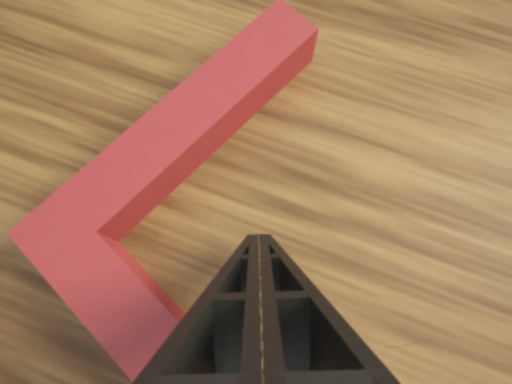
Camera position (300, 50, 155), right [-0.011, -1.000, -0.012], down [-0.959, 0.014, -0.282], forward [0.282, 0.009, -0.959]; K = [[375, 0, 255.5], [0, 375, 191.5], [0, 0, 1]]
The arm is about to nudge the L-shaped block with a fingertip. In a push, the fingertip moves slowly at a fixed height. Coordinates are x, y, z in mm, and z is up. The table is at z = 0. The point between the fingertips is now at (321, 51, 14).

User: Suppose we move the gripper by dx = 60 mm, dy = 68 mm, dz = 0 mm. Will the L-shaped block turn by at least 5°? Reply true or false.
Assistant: true

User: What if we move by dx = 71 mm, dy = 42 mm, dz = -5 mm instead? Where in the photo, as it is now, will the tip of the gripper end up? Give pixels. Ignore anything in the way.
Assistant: (161, 87)

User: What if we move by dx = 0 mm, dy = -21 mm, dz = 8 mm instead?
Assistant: (318, 239)
